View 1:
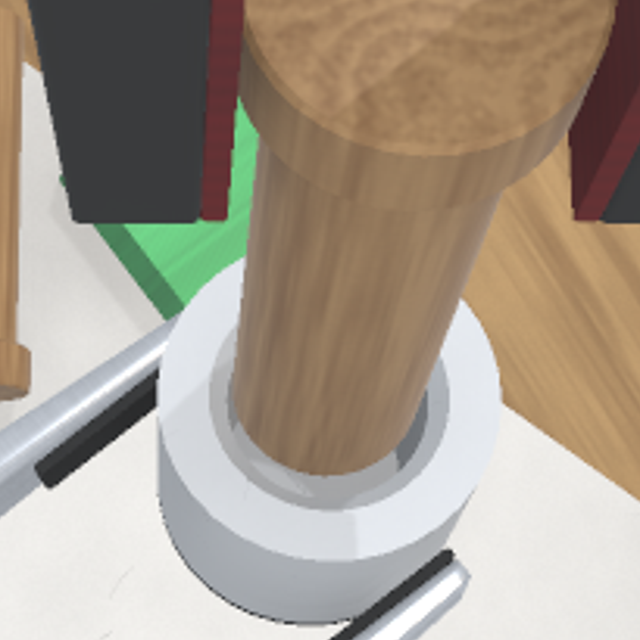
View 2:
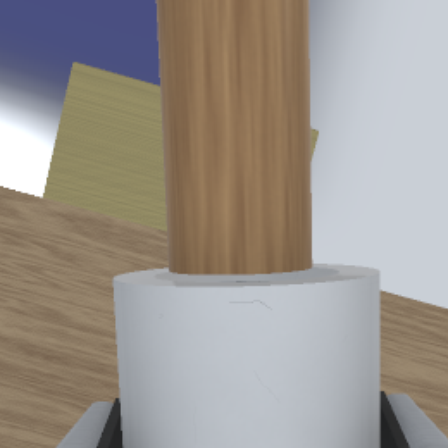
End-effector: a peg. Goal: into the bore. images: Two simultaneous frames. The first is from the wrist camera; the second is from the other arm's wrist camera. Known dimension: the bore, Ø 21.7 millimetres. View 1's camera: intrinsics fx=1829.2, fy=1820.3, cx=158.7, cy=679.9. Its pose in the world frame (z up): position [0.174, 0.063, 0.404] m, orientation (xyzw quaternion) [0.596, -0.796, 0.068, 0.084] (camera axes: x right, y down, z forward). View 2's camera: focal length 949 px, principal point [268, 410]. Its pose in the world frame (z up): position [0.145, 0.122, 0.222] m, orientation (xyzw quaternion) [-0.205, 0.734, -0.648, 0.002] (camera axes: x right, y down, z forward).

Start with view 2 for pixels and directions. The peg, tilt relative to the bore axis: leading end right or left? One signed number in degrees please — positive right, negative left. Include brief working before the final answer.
Leading end at [240, 268]
30 mm back along its center line: [233, 38]
If it were straight, that would be at [233, 38]
The difference has a component of 0.0 px left
At about 7.63 px/mm, that's 0.0 / 7.63 = 0.0 mm
Its rear end leans asin(0.0 / 30) = 0° that way
=> 0

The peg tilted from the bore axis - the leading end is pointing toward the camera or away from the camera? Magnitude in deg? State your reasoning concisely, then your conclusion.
Leading end at [240, 268]
30 mm back along its center line: [233, 38]
If it were straight, that would be at [233, 38]
The difference has a component of 0.0 px away from the camera
At about 1.21 px/mm, that's 0.0 / 1.21 = 0.0 mm
Its rear end leans asin(0.0 / 30) = 0° that way
=> 0 degrees
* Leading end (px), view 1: [325, 387]
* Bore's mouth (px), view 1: [329, 395]
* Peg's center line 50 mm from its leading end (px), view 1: [381, 158]
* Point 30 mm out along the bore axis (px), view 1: [359, 277]
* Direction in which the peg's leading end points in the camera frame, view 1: [0.00, 0.21, 0.98]
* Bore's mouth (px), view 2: [246, 273]
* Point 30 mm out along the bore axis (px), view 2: [240, 43]
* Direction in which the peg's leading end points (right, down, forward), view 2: [0.02, 0.97, 0.22]
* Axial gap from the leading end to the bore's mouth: 0.7 mm
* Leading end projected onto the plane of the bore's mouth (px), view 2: [240, 273]
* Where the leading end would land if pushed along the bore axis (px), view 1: [324, 389]

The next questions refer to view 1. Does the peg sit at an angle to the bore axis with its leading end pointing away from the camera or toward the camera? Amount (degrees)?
0 degrees

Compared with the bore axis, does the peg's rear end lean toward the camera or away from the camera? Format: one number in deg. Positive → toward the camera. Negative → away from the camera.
0
